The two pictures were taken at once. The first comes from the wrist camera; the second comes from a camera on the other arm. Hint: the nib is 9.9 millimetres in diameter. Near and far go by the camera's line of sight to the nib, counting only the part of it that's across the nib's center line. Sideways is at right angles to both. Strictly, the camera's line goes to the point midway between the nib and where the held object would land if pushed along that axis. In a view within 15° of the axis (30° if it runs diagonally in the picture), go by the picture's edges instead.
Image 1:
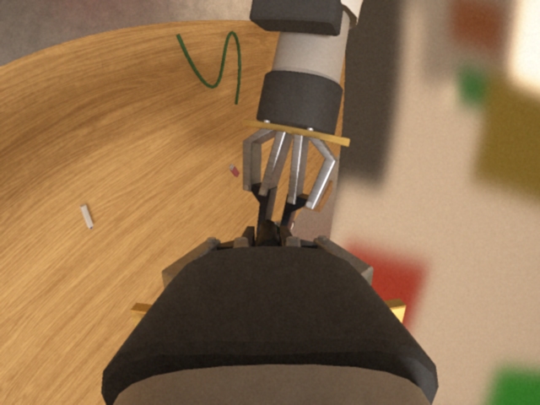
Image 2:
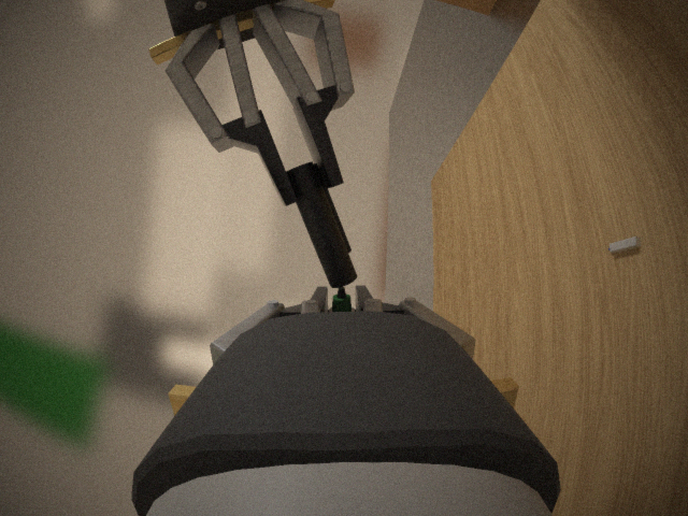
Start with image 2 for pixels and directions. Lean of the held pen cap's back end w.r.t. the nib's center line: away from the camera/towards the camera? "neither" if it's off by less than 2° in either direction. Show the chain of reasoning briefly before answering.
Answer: If it were straight, the held pen cap would be seen about 69° from end-on
It's seen about 72° from end-on
Its back end leans 72 - 69 = 3° away from the camera, so its leading end points towards the camera
Answer: away

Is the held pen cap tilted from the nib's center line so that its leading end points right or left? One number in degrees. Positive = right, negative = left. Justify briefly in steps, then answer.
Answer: Leading end at (344, 281)
50 mm back along its center line: (303, 180)
If it were straight, that would be at (342, 172)
The difference has a component of 39.1 px left
At about 2.29 px/mm, that's 39.1 / 2.29 = 17.1 mm
Its back end leans asin(17.1 / 50) = 20° that way, so its leading end points right
Answer: 20

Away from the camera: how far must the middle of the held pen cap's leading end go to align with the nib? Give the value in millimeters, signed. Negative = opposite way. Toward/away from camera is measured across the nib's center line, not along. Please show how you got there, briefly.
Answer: Image 2: leading end at (344, 281), nib at (341, 287)
Image 1: leading end at (267, 227), nib at (270, 231)
Let g be the gap along the axis, d the offset away from image 2's camera, and s the offset to the right in image 2
s ≈ 1.3 mm
In image 2 it looks 2.9 mm out along the axis: 0.92 g + 0.38 d = 2.9
In image 1 it looks -3.9 mm across the axis (down is positive): 0.77 d - 0.64 s = -3.9
Solving: g = 4.8 mm, d = -4.0 mm
Answer: 4.0

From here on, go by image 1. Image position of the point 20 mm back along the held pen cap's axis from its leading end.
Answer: (268, 234)

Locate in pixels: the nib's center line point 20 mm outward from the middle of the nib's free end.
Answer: (261, 235)

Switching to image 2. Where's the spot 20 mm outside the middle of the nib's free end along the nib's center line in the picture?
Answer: (340, 248)

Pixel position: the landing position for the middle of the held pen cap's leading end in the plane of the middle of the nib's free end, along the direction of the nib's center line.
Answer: (344, 290)

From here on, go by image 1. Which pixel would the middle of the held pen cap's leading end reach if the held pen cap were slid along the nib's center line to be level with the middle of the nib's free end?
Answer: (269, 226)

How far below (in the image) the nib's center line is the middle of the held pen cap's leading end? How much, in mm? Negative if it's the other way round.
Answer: -3.9

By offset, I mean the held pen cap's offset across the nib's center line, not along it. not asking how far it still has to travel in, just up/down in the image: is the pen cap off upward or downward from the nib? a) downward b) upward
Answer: b

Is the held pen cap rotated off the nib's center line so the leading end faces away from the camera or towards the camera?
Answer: away

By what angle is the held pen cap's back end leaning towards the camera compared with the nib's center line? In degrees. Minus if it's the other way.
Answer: 15
